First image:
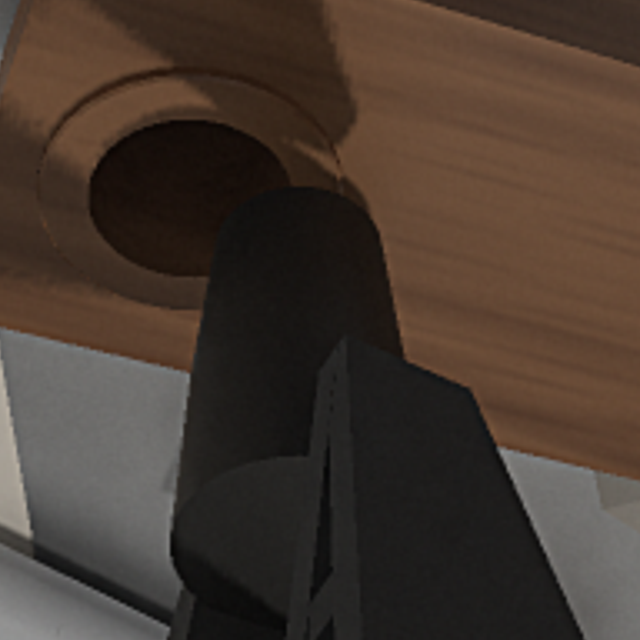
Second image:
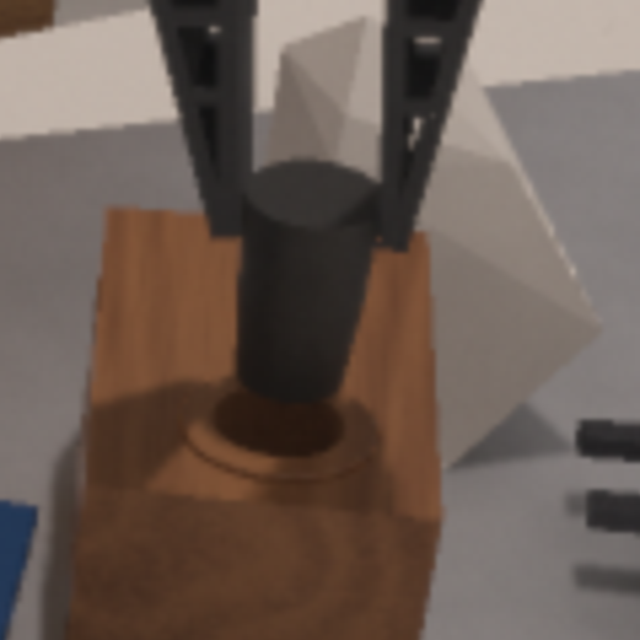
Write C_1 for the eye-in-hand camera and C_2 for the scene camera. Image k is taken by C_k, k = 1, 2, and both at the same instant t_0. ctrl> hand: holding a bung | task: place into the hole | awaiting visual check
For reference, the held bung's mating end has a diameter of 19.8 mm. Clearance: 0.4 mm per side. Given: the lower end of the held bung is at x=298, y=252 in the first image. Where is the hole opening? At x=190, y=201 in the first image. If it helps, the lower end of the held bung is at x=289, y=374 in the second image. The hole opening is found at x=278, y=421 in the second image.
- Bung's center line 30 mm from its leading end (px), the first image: x=299, y=508
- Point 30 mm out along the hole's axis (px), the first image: x=171, y=452
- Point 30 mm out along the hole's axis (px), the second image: x=302, y=259
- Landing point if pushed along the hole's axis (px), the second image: x=288, y=382
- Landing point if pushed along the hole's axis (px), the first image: x=298, y=241
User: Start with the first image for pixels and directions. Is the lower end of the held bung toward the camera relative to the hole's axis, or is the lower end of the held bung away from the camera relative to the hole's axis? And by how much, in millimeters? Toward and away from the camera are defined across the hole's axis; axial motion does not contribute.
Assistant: Away, 5 mm
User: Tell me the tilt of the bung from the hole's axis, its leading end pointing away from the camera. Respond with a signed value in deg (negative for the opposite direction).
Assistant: +0.7
